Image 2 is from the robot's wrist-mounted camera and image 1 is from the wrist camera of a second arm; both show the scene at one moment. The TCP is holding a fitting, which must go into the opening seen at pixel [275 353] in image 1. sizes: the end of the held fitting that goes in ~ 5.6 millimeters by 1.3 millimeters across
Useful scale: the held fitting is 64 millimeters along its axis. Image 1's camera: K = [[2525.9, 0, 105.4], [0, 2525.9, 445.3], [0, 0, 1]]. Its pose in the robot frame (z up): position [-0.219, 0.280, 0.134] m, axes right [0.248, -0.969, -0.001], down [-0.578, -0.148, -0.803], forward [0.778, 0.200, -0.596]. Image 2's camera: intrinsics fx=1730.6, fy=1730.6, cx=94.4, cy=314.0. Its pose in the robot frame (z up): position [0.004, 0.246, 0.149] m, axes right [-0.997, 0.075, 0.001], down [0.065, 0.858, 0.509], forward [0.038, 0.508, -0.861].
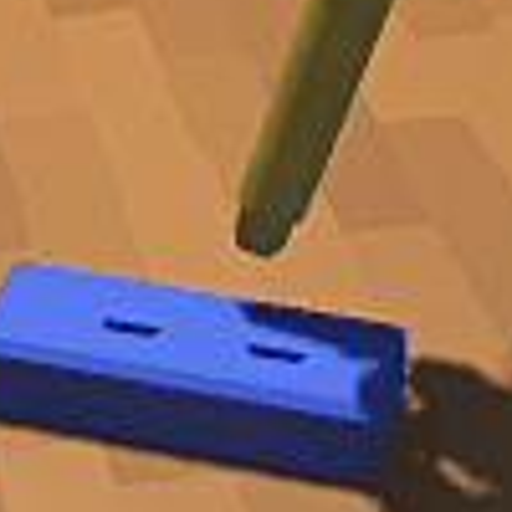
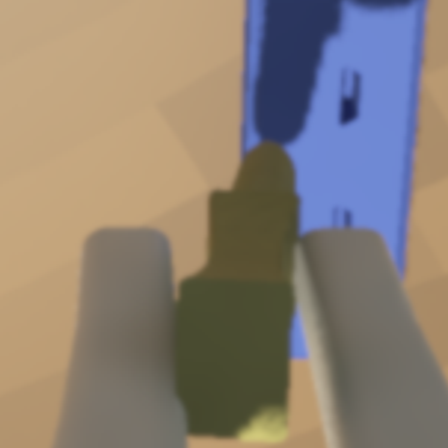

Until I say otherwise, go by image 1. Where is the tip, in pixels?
x=252, y=252

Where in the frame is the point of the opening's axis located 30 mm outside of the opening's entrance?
x=288, y=84

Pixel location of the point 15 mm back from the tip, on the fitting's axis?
x=301, y=123

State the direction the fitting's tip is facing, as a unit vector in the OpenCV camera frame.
[-0.29, 0.79, 0.54]

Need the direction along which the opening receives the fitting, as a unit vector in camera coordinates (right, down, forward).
[0.00, 0.80, 0.60]

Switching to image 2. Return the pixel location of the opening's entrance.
x=350, y=96

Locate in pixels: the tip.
x=268, y=169

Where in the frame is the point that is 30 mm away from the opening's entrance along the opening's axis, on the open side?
x=397, y=242

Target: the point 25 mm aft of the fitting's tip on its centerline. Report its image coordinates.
x=258, y=225

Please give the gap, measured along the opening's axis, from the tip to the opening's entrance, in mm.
5.9

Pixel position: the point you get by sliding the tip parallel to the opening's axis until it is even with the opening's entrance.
x=263, y=143

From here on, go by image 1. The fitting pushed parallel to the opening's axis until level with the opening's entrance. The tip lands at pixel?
x=250, y=301

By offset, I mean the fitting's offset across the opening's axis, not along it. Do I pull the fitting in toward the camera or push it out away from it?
Pull it in toward the camera, 9.2 mm.

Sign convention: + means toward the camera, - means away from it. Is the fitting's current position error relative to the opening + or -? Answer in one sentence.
The error is -.

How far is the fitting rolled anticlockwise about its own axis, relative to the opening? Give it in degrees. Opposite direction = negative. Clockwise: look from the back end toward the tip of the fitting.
-1

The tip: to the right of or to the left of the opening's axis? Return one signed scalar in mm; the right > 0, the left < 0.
-2.7

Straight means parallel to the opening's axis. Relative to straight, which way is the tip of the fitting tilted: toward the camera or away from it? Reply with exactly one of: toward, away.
toward

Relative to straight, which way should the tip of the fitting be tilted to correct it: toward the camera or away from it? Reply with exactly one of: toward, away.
away

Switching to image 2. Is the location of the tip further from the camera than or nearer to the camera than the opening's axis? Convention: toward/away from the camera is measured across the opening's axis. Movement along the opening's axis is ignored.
further

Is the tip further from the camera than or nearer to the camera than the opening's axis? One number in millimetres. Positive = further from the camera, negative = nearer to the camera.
+2.4
